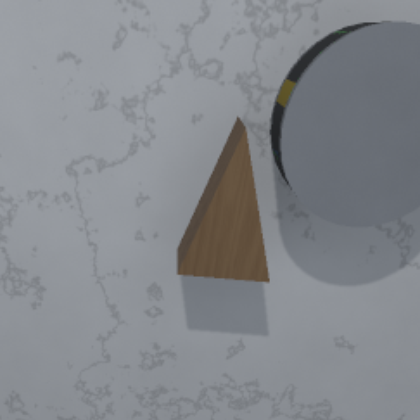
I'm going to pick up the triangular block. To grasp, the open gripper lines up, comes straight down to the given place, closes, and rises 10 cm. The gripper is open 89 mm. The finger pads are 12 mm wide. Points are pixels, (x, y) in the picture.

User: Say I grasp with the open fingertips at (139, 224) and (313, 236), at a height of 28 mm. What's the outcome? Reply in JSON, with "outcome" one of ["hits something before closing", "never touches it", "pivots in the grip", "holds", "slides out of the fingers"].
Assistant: {"outcome": "holds"}
